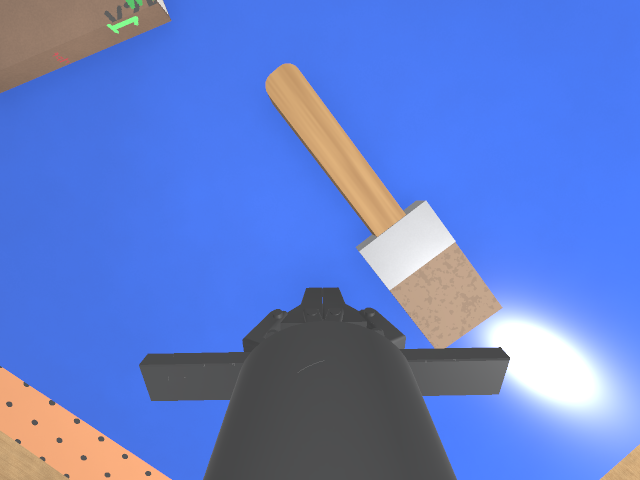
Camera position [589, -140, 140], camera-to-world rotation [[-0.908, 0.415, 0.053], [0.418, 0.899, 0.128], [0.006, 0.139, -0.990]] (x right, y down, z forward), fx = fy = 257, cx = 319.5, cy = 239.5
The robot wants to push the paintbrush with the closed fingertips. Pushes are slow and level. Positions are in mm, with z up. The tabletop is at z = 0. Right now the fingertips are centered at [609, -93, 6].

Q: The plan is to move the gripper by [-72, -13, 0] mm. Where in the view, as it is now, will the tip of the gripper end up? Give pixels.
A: [437, 221]

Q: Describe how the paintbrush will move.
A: It slides, and turns counterclockwise by about 30° (seen from above).
